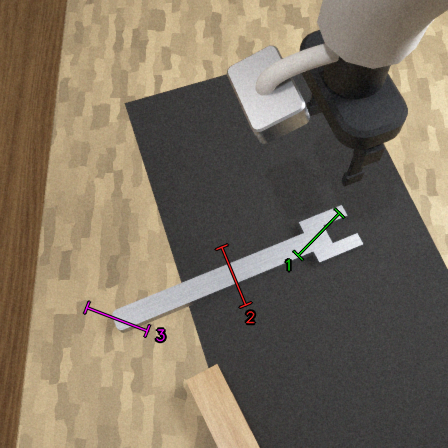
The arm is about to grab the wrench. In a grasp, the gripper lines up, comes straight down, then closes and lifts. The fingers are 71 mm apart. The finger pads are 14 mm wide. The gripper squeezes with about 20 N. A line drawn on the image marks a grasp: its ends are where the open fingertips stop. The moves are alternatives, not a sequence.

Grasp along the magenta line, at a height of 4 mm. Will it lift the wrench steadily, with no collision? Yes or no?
No

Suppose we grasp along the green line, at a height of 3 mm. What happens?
A finger hits the wrench on the way in.
